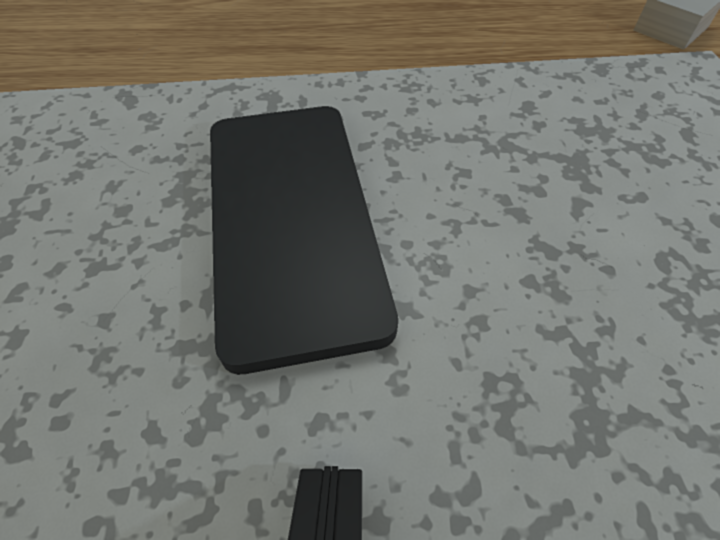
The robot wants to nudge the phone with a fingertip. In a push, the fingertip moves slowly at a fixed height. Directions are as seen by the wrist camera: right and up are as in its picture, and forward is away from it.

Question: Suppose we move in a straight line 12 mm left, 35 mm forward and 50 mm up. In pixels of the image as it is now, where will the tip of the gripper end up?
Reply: [307, 309]

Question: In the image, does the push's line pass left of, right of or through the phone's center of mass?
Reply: Through it

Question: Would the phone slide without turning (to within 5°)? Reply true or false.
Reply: true
